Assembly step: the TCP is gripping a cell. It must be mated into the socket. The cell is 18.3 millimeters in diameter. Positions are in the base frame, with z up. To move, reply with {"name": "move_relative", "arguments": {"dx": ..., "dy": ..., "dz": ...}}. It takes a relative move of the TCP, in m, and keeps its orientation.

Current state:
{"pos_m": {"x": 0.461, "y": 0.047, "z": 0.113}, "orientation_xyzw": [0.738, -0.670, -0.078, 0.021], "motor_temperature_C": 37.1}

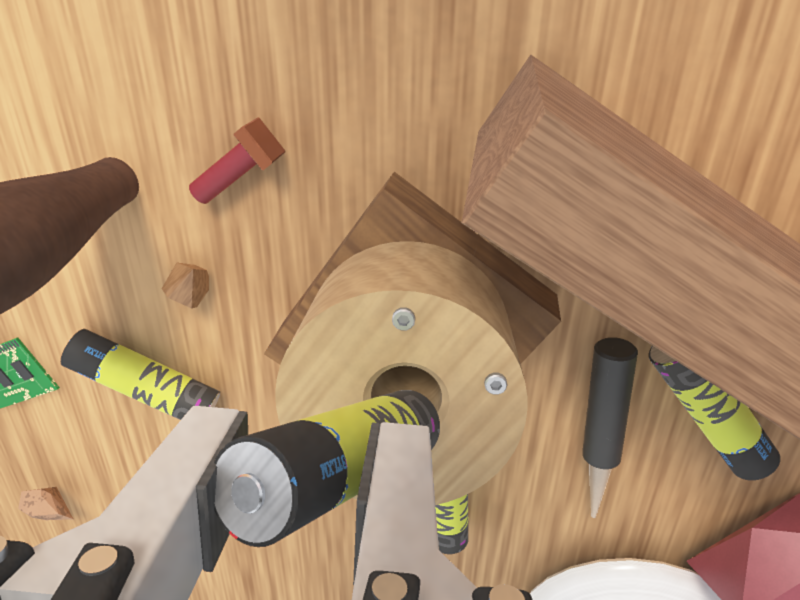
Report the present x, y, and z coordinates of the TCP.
{"x": 0.461, "y": 0.047, "z": 0.113}

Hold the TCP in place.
{"name": "move_relative", "arguments": {"dx": 0.000, "dy": 0.000, "dz": 0.000}}
